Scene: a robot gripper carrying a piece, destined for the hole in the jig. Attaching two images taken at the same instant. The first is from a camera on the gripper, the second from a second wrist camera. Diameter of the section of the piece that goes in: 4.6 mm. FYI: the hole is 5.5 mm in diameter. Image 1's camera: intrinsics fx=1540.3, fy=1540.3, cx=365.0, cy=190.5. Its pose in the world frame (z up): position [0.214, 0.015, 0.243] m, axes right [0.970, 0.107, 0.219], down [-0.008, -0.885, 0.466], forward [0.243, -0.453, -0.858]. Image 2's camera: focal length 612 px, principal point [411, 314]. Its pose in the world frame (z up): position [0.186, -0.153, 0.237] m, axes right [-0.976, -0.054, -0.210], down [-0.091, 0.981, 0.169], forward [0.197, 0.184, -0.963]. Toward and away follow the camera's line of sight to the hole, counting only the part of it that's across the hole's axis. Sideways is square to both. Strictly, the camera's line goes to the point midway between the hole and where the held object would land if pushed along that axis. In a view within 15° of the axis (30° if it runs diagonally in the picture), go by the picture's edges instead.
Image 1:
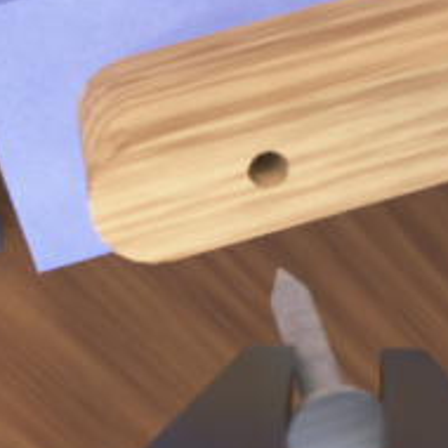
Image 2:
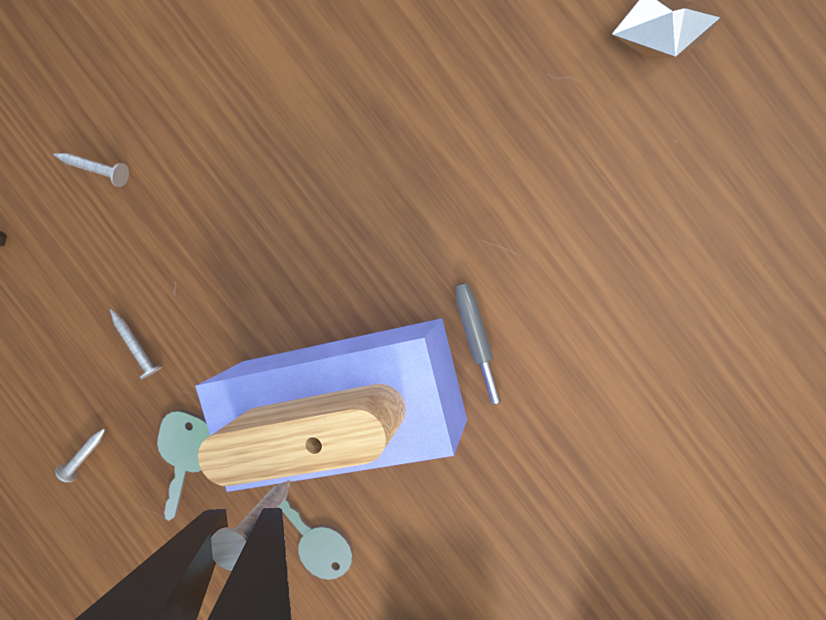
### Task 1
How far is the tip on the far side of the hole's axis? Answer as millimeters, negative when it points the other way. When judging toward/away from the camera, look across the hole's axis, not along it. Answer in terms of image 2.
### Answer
-2
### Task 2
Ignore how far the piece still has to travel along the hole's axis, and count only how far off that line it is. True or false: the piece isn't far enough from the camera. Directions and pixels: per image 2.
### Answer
True
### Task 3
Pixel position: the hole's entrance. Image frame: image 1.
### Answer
[268, 170]
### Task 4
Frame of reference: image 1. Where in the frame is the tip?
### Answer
[280, 270]
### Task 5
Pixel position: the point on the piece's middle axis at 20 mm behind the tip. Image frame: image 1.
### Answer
[312, 362]
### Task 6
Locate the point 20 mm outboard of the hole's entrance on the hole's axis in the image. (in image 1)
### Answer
[296, 245]
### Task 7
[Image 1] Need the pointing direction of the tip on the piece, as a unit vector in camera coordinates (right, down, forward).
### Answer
[-0.22, -0.44, 0.87]
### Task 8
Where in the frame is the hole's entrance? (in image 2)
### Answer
[313, 445]
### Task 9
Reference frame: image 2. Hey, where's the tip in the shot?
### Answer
[289, 481]
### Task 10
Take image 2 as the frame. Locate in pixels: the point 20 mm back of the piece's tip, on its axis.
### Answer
[256, 519]
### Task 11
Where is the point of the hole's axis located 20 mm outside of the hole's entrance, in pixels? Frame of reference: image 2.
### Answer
[287, 472]
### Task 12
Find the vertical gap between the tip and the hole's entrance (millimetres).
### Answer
25
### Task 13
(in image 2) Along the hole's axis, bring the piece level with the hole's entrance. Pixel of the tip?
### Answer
[322, 446]
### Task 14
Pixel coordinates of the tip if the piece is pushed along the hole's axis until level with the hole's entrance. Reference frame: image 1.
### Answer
[247, 171]
